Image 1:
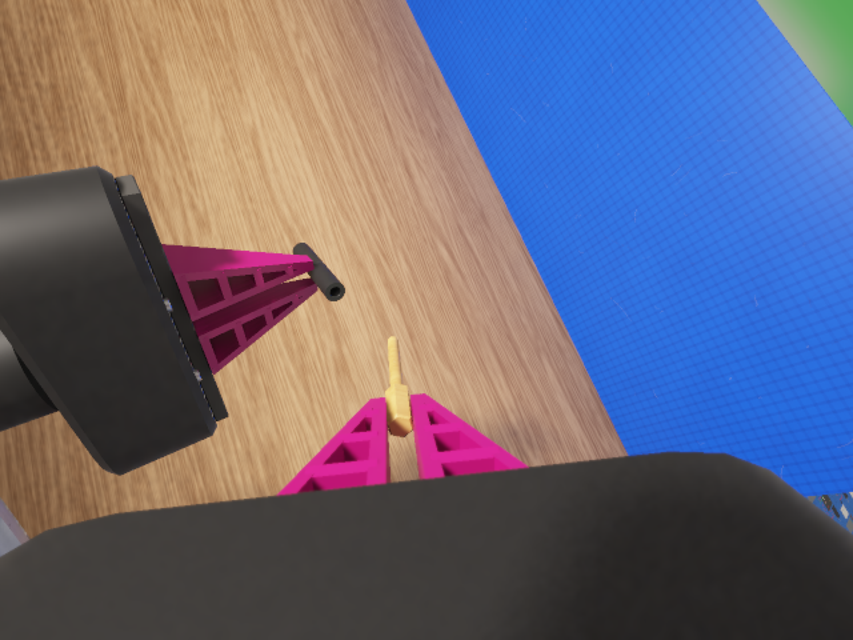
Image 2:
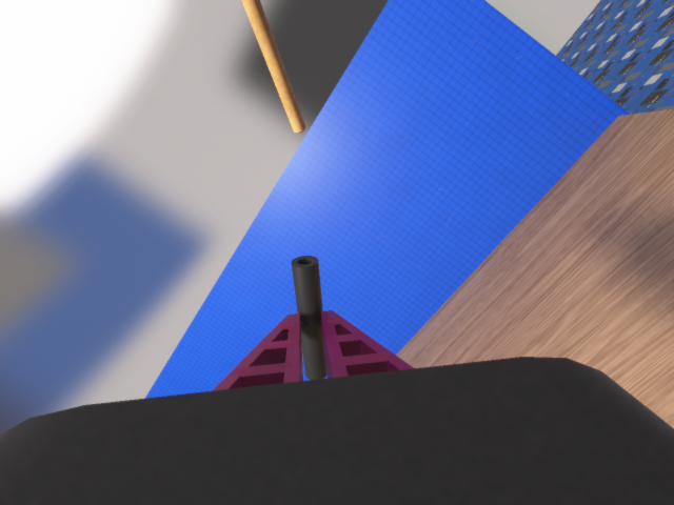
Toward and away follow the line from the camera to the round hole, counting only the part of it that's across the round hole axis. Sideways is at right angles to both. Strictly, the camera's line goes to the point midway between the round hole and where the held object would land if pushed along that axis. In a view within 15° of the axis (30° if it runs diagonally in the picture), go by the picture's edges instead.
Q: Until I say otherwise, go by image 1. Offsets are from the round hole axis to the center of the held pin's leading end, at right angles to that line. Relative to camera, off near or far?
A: Far
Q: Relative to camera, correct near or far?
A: Near
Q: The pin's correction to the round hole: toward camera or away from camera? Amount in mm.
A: Toward camera, 5.9 mm.
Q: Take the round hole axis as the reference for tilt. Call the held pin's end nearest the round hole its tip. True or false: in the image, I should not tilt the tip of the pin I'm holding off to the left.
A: False
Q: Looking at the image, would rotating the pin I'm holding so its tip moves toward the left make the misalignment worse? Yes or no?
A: No
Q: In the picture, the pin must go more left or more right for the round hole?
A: More left
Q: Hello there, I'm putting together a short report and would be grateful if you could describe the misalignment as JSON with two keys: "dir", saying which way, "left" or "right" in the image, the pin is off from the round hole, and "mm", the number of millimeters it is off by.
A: {"dir": "right", "mm": 5.1}
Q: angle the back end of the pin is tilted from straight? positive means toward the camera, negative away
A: +25°
